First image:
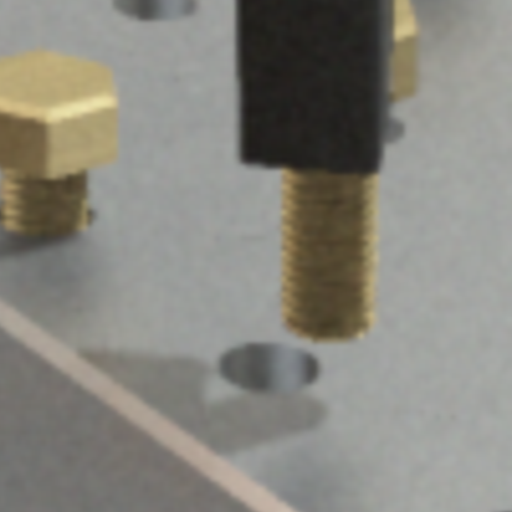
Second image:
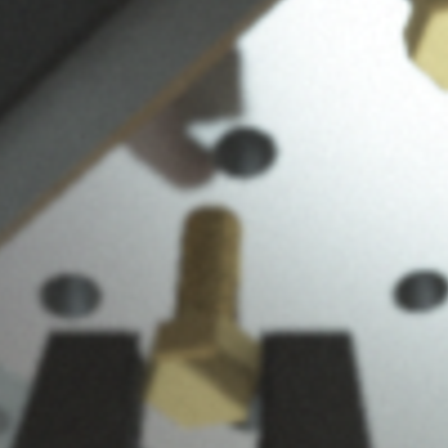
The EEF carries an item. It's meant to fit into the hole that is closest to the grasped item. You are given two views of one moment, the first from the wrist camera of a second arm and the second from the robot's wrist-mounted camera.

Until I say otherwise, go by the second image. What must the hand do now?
Swing the item's tail end 5.4 degrees to the right, pivoting on its tip. Shift the item 4.9 mm to the right and 5.1 mm nearer to the camera. Then push it straight in.
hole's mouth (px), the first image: (269, 367)
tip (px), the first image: (328, 319)
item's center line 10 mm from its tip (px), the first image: (329, 215)
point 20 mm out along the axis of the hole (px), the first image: (274, 152)
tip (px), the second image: (212, 225)
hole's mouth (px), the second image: (244, 153)
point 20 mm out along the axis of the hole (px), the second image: (255, 257)
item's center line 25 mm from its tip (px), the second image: (202, 366)
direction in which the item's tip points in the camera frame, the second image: [0.00, -0.72, 0.70]
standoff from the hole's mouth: 7.6 mm
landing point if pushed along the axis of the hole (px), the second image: (209, 187)
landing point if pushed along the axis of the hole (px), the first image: (325, 399)
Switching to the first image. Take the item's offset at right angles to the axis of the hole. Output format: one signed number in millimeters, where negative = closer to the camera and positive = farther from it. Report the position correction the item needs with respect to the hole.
5.2
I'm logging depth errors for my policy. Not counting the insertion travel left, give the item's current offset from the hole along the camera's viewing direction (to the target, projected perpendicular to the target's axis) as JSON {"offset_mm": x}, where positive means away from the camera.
{"offset_mm": -5.2}
